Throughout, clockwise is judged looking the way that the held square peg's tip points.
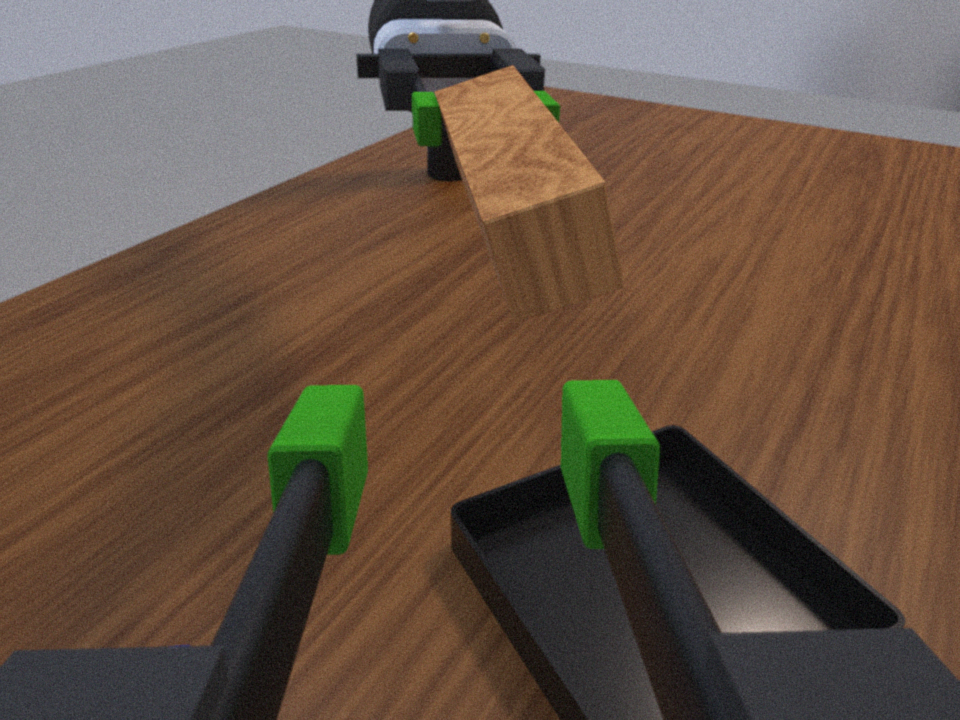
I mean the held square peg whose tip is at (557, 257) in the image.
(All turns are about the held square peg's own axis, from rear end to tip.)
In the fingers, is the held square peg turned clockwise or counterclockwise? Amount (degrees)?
clockwise, 18°
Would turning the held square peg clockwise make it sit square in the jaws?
no
